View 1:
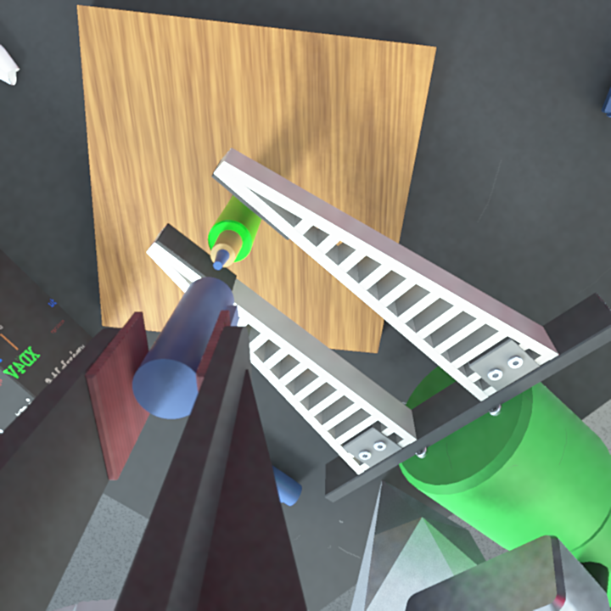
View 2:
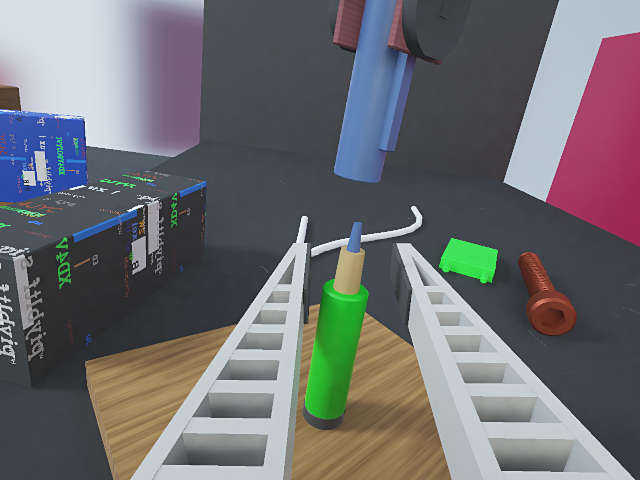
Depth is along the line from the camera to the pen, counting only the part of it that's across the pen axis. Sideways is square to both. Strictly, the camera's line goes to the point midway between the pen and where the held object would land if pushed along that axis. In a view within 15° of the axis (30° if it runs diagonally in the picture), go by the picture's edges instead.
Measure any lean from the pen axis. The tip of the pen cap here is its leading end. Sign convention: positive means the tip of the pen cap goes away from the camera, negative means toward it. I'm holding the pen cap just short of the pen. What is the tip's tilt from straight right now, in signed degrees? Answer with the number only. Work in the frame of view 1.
2
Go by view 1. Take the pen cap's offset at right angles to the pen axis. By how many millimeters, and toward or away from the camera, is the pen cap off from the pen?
3.7 mm away from the camera.
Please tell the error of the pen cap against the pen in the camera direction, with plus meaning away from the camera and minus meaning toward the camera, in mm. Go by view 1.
+3.7 mm
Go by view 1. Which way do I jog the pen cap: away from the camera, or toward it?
toward
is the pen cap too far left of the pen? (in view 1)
no
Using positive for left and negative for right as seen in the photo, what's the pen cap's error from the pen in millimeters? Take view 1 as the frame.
-2.0 mm
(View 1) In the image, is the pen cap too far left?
No
